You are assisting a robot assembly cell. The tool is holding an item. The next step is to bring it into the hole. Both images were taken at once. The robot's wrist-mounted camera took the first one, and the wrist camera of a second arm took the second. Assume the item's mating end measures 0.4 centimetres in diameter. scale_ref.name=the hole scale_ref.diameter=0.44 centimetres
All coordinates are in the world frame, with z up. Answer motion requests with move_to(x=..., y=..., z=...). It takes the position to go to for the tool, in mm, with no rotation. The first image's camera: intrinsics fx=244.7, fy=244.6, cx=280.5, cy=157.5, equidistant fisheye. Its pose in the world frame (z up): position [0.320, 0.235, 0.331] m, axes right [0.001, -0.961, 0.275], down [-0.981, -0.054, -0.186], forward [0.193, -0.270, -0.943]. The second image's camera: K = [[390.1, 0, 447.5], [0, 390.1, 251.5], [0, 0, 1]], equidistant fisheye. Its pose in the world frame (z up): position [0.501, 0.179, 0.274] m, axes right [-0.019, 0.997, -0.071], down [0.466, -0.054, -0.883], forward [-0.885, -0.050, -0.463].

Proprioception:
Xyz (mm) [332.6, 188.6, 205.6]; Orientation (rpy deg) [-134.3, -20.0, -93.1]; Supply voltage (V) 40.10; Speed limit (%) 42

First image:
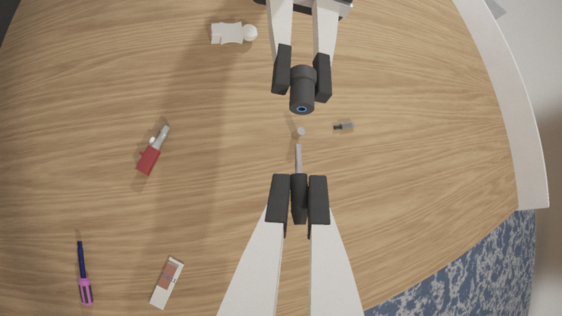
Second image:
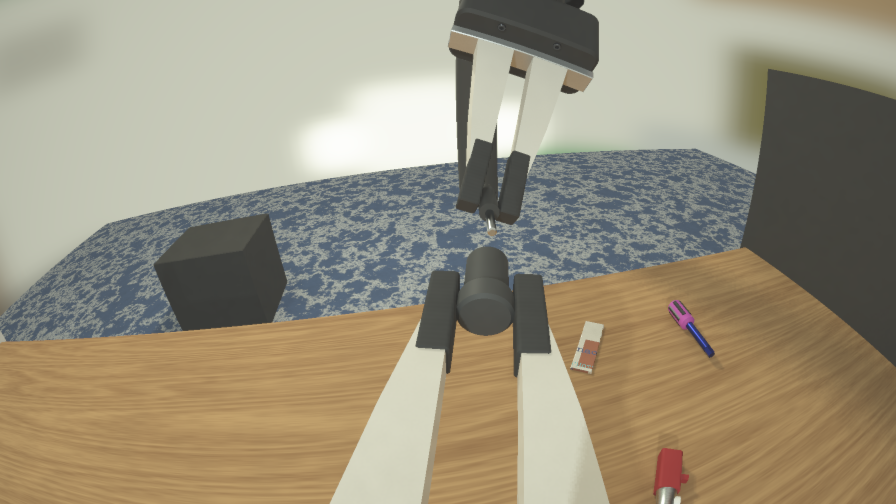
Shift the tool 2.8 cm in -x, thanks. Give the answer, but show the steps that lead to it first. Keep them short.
Now at [332.6, 188.6, 205.6]
Move by [-28.0, 0.0, 0.0]
x: 332.6 - 28.0 = 304.6
y: 188.6 + 0.0 = 188.6
z: 205.6 + 0.0 = 205.6
=> move_to(x=304.6, y=188.6, z=205.6)

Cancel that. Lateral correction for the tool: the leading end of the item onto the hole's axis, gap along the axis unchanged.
move_to(x=332.5, y=187.1, z=206.2)
